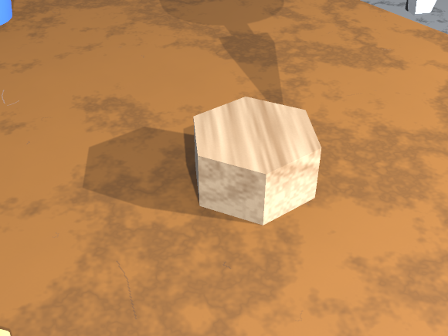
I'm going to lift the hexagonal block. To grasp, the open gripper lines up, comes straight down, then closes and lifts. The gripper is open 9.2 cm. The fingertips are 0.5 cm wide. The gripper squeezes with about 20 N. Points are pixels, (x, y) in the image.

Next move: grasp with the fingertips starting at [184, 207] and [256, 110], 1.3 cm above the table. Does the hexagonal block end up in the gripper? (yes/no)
yes
